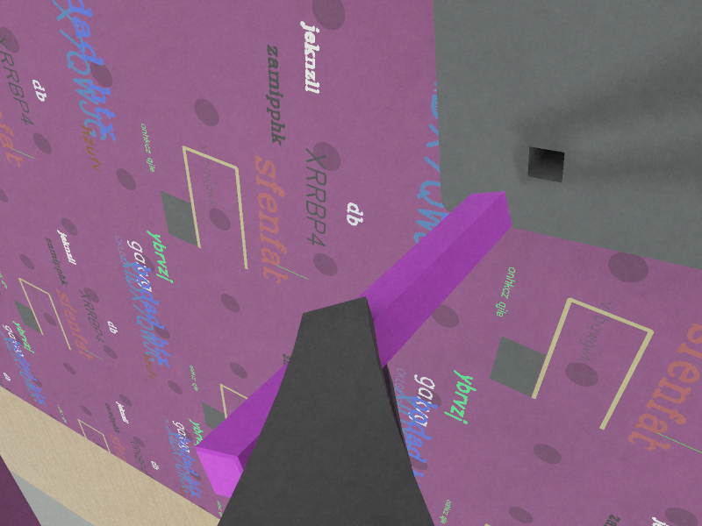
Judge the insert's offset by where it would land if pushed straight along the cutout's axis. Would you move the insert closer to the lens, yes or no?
Yes
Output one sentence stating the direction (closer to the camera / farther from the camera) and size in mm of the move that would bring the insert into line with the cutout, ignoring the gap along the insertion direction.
Move it 2 mm closer to the camera.
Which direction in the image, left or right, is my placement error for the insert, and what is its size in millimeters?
Left, 4 mm
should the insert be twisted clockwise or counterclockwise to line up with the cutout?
clockwise
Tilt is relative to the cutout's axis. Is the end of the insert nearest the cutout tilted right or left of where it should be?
right
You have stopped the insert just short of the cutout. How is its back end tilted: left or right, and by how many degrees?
Left, 5.8°
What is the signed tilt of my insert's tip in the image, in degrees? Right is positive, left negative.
5.8°
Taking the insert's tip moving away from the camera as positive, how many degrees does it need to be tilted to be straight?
-7.0°
